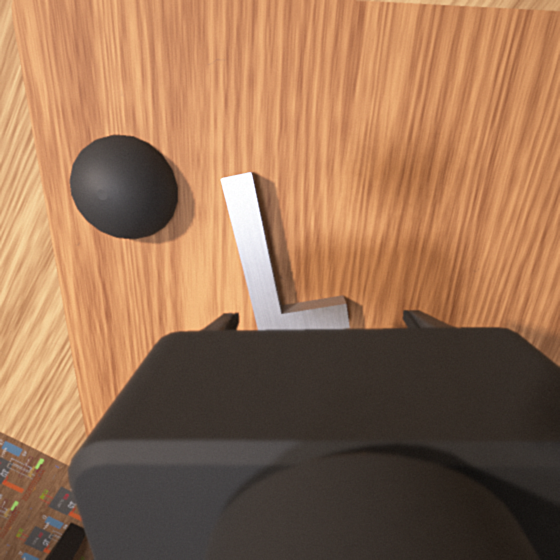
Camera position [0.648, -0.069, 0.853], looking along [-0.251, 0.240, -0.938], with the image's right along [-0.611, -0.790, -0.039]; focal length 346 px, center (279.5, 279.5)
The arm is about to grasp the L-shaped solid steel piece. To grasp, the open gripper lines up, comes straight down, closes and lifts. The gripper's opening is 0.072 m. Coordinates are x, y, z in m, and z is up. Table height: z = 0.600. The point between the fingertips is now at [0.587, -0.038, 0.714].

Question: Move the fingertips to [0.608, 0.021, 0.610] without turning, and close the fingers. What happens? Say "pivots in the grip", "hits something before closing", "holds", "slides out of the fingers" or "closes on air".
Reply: holds

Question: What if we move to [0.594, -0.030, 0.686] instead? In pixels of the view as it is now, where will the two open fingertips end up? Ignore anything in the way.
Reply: [227, 290] and [366, 287]

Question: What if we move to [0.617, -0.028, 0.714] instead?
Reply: [176, 277] and [344, 274]

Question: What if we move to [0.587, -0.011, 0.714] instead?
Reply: [196, 347] and [351, 345]

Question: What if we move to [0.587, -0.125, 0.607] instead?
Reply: [360, 177] and [469, 174]

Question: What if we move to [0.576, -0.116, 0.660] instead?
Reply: [375, 210] and [510, 206]

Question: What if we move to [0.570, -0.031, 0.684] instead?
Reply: [257, 321] and [391, 319]

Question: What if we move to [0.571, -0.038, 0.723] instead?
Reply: [259, 352] and [428, 350]

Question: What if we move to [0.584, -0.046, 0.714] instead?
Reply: [257, 311] and [423, 309]
